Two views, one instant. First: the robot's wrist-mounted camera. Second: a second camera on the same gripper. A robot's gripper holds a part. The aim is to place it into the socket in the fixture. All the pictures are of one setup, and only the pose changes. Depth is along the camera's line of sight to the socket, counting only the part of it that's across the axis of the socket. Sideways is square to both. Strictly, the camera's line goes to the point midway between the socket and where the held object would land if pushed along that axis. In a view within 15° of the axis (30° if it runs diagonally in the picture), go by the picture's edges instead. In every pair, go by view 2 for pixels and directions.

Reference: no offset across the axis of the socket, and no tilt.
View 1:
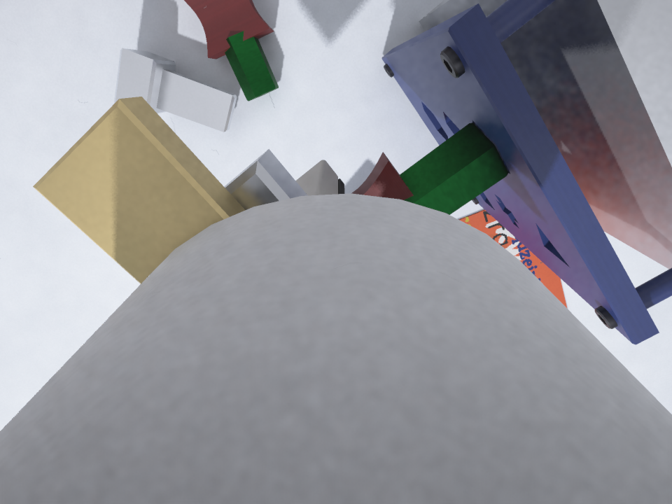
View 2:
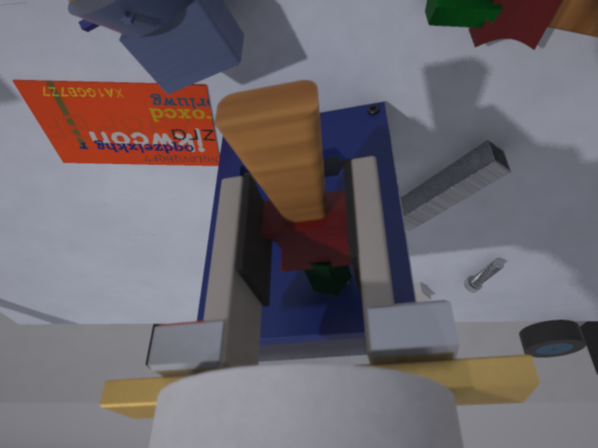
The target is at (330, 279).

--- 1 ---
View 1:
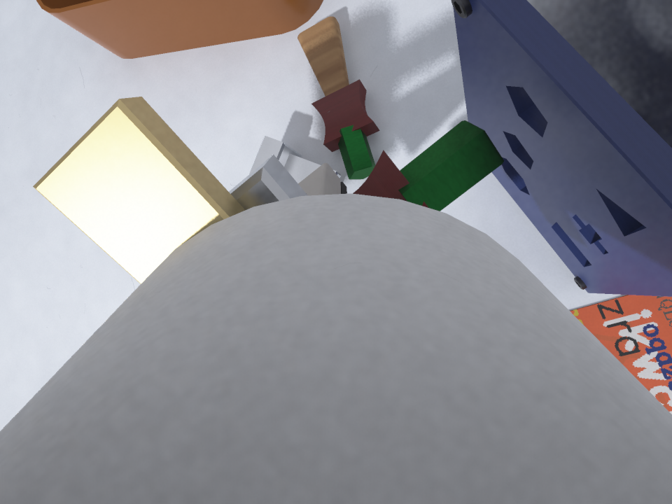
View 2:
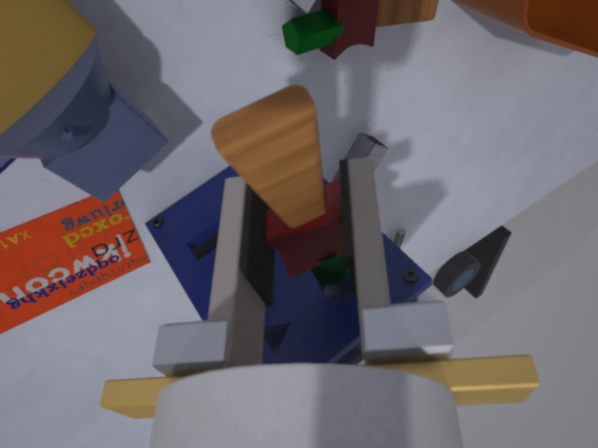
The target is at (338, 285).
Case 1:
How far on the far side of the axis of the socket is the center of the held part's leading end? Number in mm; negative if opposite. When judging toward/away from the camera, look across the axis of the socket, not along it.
1.6
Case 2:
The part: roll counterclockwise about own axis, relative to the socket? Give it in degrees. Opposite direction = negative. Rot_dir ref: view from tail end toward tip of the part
-15.2
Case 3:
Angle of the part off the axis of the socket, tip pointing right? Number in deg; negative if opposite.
1.9
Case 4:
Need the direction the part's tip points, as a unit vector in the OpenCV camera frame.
[0.24, 0.46, 0.86]

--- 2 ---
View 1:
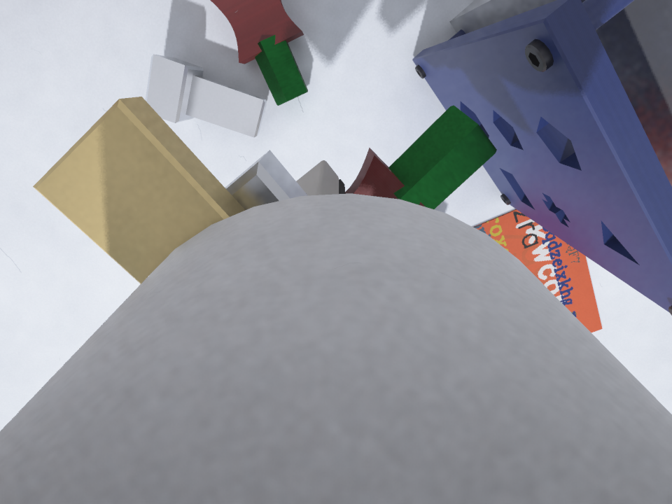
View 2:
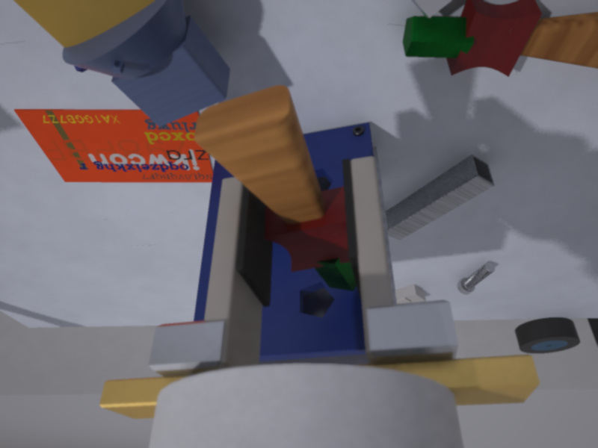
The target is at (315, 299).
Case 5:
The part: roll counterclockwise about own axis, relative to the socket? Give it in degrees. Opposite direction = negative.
0.0
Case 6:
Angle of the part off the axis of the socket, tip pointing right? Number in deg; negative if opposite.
6.4
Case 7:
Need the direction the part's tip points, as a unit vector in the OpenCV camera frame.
[0.36, 0.49, 0.79]

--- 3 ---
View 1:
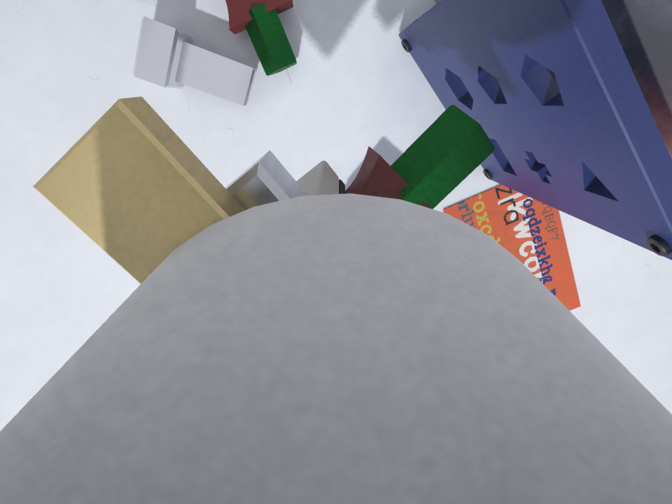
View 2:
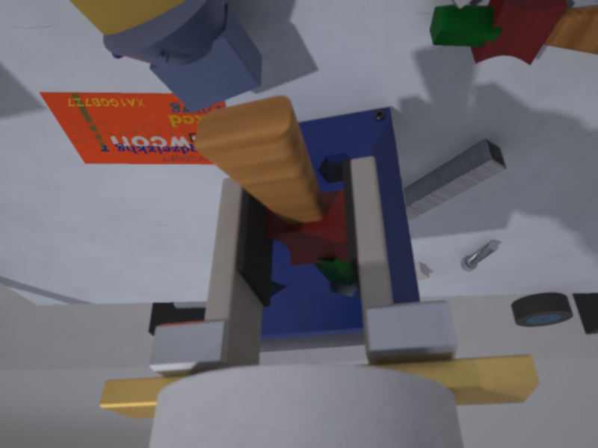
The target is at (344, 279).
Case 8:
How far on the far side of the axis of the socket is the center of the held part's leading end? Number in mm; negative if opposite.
-4.0
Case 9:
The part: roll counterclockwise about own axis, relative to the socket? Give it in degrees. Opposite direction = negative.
-5.0
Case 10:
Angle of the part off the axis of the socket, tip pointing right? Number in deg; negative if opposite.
7.5
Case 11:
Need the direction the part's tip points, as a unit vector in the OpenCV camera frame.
[0.35, 0.44, 0.82]
